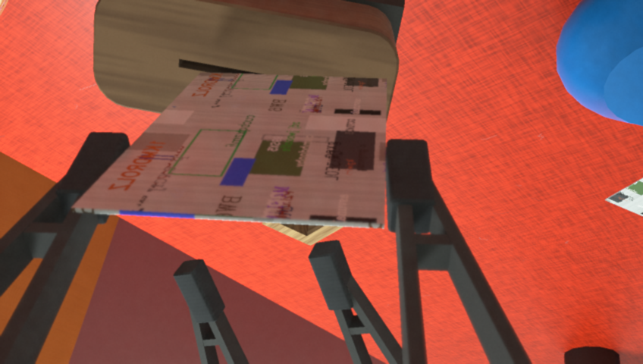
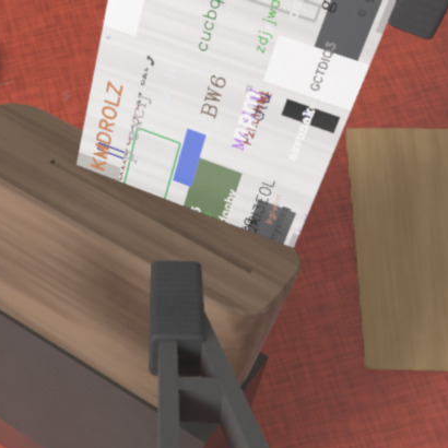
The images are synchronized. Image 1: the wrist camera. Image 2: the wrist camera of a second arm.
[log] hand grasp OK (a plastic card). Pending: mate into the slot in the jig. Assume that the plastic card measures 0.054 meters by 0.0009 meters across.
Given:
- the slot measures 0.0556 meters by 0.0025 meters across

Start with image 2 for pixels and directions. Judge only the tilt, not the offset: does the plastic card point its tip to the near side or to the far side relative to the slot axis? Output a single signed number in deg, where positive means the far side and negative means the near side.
-1
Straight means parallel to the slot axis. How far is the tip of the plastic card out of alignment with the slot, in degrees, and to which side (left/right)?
3 degrees, right
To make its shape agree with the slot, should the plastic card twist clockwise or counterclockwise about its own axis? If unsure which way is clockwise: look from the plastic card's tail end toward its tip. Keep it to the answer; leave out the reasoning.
Clockwise
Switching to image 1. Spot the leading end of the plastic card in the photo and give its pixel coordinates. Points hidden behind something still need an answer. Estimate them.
[292, 76]
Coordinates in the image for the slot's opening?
[271, 79]
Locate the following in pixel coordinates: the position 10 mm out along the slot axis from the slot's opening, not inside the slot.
[267, 90]
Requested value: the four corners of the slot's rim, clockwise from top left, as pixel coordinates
[179, 58], [364, 92], [363, 100], [178, 67]
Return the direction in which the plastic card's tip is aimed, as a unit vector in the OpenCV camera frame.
[0.09, -0.42, 0.90]
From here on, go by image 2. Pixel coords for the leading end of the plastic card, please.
[182, 204]
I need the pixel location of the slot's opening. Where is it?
[148, 213]
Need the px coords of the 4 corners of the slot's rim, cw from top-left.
[49, 162], [54, 158], [254, 268], [250, 273]
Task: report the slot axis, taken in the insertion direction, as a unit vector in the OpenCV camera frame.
[-0.23, 0.73, 0.64]
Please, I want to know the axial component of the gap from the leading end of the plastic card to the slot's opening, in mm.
4.4
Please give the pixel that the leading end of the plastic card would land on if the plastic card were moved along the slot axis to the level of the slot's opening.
[177, 220]
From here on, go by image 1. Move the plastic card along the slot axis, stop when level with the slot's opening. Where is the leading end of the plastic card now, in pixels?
[294, 72]
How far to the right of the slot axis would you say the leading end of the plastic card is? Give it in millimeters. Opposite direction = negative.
5.5
